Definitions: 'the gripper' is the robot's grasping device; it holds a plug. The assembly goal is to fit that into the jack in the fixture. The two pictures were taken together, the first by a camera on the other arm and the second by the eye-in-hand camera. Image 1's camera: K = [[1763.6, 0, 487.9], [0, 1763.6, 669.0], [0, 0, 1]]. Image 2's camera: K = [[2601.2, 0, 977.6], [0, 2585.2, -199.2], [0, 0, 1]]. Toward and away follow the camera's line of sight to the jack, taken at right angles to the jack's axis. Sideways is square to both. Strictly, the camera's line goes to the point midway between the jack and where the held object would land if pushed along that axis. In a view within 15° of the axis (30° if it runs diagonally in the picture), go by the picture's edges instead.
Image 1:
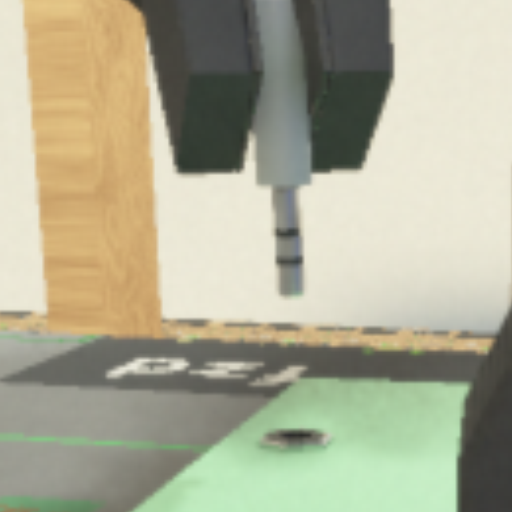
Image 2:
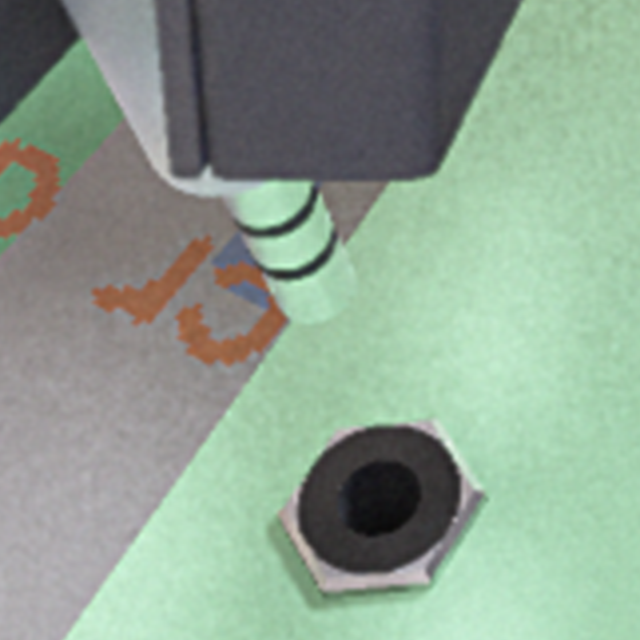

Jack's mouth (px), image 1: (295, 435)
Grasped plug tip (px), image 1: (292, 296)
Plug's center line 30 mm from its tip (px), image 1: (275, 49)
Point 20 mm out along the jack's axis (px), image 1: (290, 281)
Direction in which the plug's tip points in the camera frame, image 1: [0.03, 0.92, 0.38]
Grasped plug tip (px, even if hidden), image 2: (319, 293)
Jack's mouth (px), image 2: (379, 498)
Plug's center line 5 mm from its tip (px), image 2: (290, 235)
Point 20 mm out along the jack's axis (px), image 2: (298, 287)
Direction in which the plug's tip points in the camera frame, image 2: [0.04, 0.64, 0.77]
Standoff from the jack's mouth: 18.0 mm
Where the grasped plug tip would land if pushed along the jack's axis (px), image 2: (389, 481)
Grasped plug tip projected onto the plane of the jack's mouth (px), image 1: (296, 434)
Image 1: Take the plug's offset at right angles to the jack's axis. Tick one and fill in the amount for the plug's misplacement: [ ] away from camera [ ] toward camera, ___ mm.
Away from camera, 1.0 mm
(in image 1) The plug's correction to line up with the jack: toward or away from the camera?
Toward
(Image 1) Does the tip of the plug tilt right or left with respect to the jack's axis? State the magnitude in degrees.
Right, 2°
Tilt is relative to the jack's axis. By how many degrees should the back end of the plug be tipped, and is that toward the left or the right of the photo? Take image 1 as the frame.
2°, toward the right.
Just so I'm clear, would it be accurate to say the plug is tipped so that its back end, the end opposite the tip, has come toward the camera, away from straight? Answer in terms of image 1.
Yes
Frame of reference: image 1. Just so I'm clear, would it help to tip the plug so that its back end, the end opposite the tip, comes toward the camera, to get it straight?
No
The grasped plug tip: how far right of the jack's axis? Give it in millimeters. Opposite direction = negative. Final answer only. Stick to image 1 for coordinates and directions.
0.2
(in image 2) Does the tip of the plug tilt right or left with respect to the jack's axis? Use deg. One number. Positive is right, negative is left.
3
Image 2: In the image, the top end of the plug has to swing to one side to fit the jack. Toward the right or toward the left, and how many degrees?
Toward the right, 3°
